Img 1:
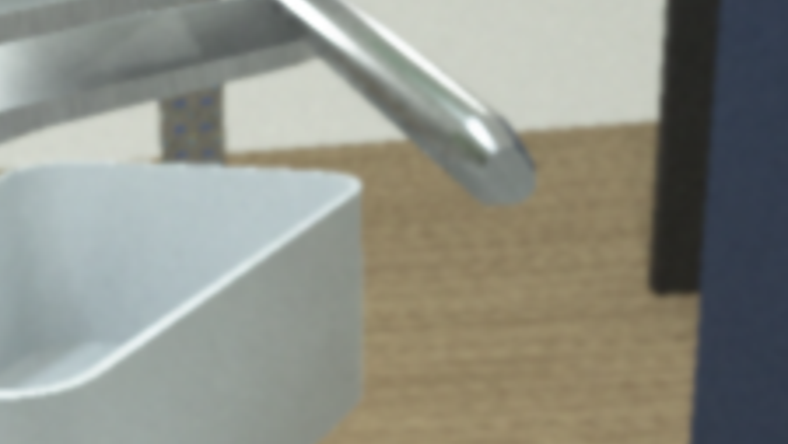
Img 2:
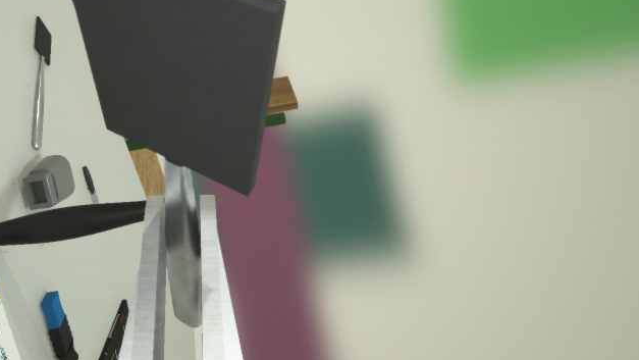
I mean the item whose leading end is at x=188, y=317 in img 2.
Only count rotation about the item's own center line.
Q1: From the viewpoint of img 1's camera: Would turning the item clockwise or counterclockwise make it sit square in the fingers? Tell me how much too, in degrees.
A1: clockwise, 30 degrees
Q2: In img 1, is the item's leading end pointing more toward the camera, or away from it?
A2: toward
